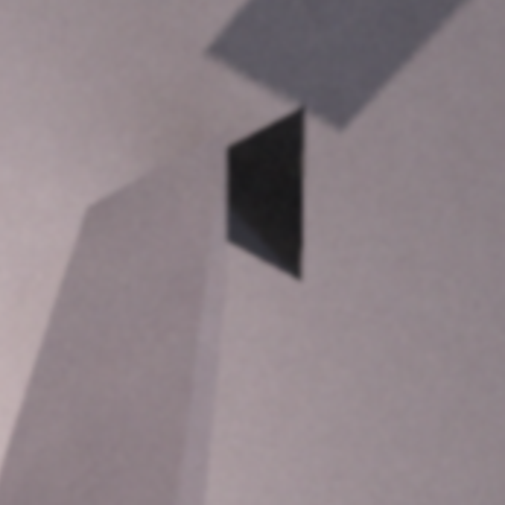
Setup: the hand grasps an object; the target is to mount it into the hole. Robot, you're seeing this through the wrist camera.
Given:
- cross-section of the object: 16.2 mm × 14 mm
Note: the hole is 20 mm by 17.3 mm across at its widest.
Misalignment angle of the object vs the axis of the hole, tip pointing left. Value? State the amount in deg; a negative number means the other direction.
0

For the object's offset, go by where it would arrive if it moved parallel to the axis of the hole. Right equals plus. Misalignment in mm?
-6.8 mm

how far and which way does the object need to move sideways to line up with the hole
6.8 mm right

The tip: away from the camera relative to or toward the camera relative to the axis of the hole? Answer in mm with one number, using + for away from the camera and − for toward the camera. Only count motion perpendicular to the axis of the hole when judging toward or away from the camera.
-0.7

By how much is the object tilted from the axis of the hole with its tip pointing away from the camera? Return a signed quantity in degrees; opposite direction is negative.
0

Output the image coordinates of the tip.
(180, 206)

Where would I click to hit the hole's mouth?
(248, 194)

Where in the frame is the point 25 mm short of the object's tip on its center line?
(160, 308)

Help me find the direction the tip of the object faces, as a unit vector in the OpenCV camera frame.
[-0.01, -0.53, 0.85]

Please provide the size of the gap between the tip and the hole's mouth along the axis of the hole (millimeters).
7.9

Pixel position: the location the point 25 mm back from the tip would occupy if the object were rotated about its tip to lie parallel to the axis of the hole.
(160, 308)

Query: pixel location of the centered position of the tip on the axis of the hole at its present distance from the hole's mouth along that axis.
(246, 221)

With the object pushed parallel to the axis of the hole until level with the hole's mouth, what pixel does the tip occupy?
(185, 180)
